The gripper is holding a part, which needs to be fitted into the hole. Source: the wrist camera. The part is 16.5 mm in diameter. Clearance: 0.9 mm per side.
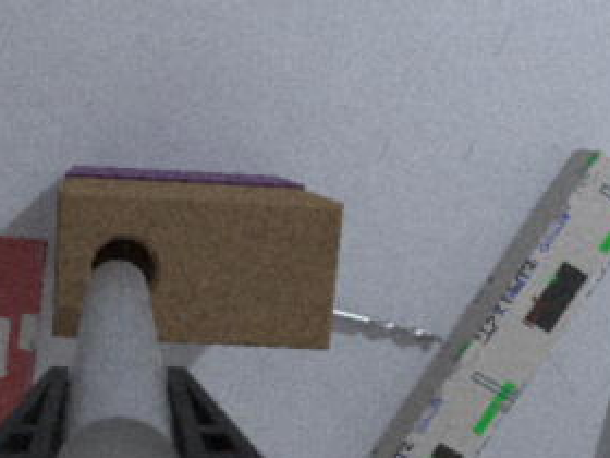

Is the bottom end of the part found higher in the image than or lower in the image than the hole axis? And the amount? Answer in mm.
3 mm lower
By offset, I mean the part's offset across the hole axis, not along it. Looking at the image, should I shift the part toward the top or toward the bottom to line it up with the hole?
Shift it toward the top of the image.
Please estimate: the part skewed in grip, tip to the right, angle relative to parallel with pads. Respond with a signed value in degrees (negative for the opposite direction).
-0.2
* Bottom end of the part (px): (116, 290)
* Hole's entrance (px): (123, 271)
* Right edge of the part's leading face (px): (147, 289)
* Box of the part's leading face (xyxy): [86, 260, 147, 319]
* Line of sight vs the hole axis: 12.3°
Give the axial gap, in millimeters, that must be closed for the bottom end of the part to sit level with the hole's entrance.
Can't tell exactly from nearly end-on: about 0 to 18 mm. A look from the side would settle it.
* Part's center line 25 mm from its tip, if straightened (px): (116, 315)
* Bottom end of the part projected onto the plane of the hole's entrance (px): (116, 281)
